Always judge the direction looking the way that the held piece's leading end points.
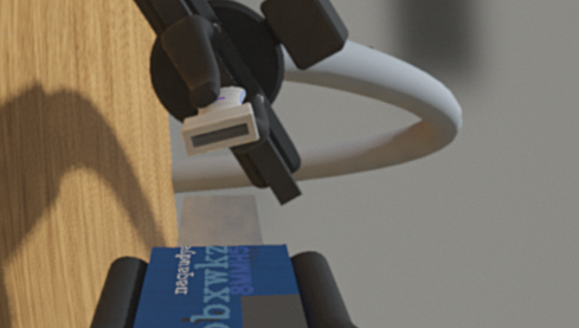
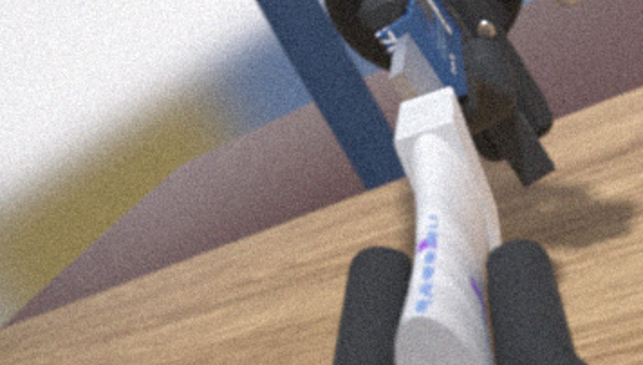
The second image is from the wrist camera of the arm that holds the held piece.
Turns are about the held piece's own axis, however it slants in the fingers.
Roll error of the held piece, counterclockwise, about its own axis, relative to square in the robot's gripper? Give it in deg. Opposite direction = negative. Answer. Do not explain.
+17
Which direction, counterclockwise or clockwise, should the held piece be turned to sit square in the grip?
Clockwise
